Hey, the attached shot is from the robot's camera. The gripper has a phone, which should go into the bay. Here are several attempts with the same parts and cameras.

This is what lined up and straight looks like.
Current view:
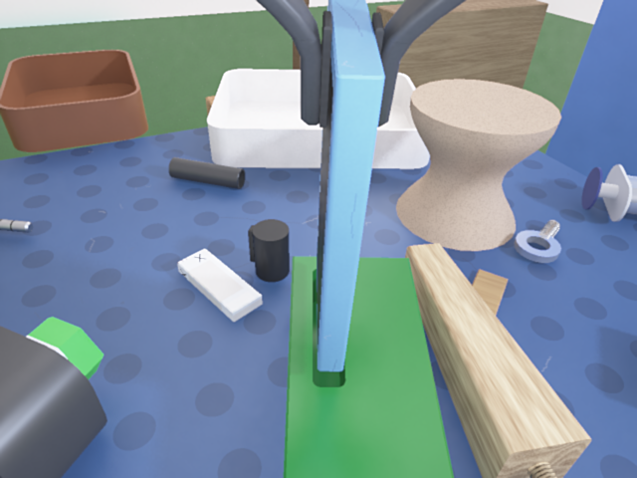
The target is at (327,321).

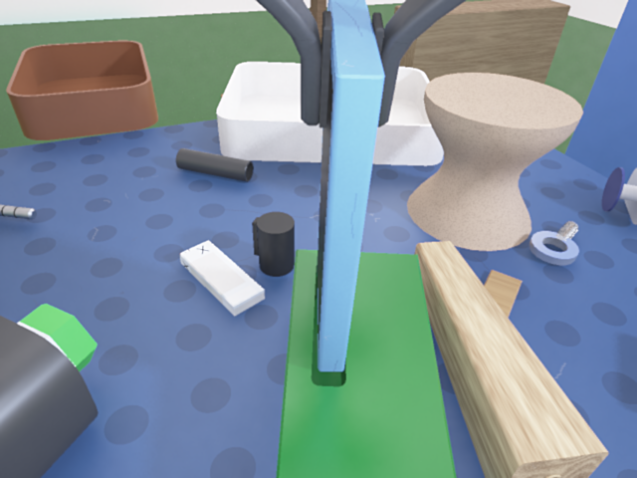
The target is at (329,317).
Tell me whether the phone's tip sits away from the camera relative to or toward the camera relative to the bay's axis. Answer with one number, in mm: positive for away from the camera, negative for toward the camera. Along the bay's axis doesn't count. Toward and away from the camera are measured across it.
3
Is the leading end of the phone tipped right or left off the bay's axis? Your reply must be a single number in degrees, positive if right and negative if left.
0
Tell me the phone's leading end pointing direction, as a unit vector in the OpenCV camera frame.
[-0.03, 0.71, 0.71]
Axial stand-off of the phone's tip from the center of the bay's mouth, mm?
0 mm

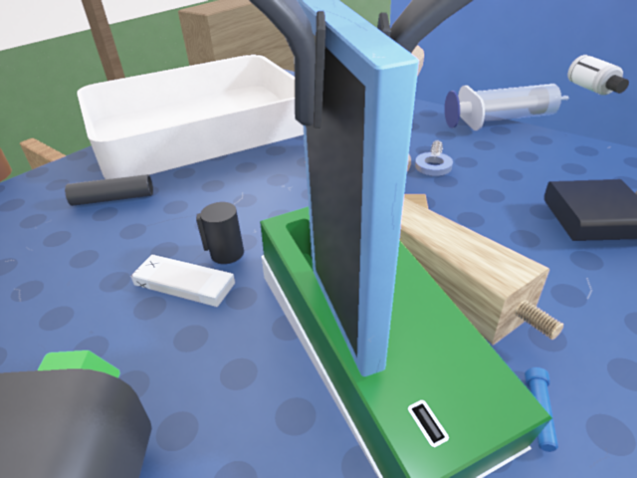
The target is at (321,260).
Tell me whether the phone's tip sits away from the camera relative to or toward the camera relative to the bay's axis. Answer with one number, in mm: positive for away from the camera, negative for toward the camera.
-29
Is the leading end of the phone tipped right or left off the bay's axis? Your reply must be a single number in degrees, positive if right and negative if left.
3
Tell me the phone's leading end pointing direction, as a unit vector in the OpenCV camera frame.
[0.04, 0.73, 0.68]
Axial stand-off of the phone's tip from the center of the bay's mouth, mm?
2 mm

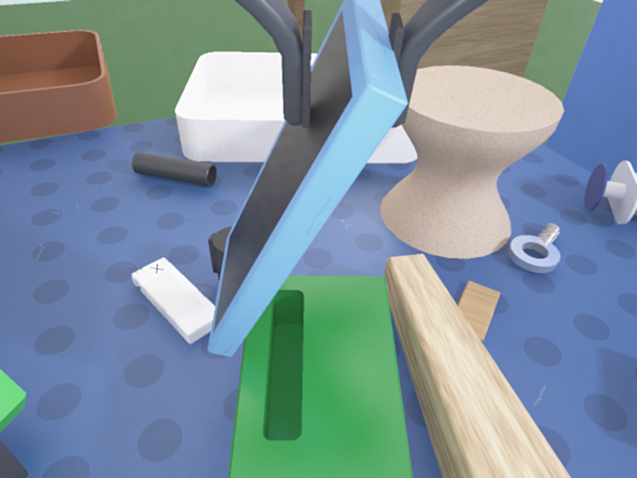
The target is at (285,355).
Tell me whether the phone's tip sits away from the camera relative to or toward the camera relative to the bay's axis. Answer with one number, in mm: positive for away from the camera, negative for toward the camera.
28
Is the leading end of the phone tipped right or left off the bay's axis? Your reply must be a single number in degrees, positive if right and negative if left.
-24
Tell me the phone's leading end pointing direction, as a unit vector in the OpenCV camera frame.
[-0.44, 0.62, 0.66]
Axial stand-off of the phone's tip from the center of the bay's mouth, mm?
2 mm

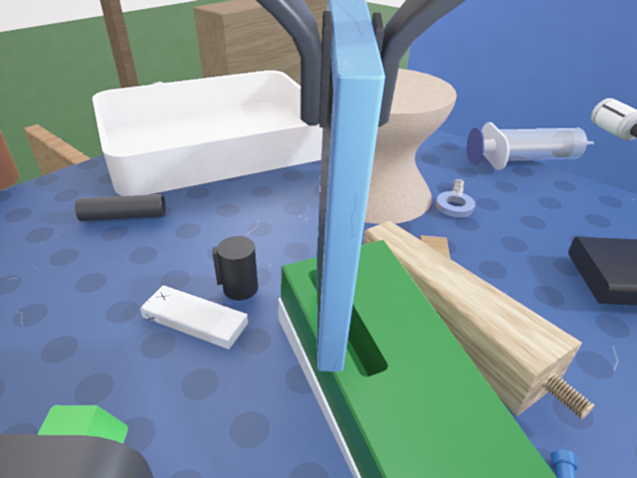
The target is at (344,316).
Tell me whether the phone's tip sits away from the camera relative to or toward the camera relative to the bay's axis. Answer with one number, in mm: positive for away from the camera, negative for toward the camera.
-6
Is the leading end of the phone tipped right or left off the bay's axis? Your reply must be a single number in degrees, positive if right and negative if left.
2
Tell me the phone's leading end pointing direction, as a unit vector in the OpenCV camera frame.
[-0.03, 0.71, 0.71]
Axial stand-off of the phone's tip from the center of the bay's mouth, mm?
11 mm

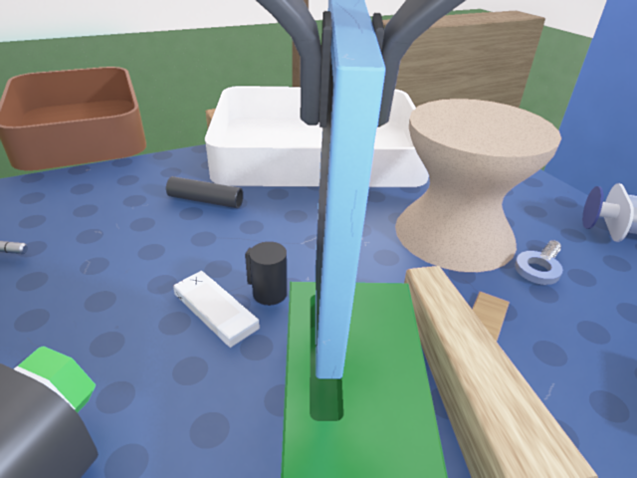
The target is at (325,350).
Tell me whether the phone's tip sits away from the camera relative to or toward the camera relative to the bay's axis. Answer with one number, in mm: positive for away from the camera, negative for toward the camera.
7
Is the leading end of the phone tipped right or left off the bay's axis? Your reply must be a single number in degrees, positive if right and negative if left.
0
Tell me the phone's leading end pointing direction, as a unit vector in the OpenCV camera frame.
[-0.04, 0.73, 0.68]
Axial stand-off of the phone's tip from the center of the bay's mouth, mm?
12 mm

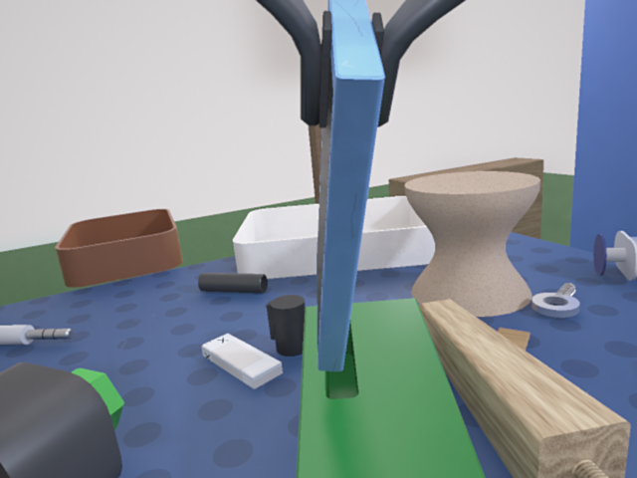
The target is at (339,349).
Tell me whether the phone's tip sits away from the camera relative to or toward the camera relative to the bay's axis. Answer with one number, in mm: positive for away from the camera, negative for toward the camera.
-2
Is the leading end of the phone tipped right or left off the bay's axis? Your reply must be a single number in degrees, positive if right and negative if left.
-6
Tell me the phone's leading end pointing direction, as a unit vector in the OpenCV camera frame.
[-0.03, 0.71, 0.71]
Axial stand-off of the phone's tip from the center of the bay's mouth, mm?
20 mm

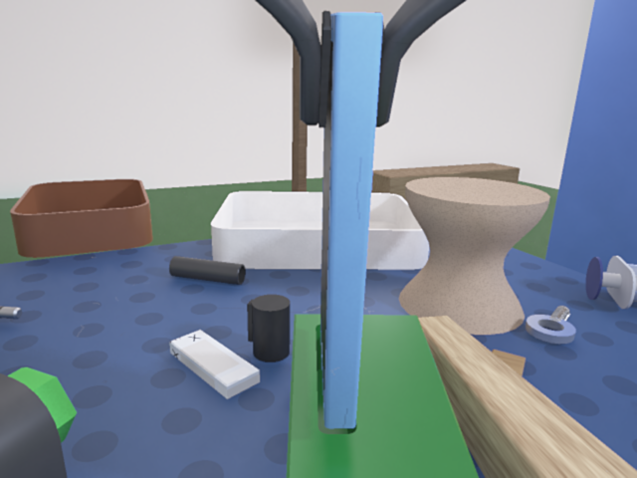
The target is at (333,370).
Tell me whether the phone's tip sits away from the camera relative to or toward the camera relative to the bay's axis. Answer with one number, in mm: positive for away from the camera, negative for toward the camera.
-7
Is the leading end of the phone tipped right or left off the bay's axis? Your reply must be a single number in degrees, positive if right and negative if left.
1
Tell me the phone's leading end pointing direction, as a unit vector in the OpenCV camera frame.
[-0.01, 0.90, 0.44]
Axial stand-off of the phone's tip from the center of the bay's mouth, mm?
8 mm
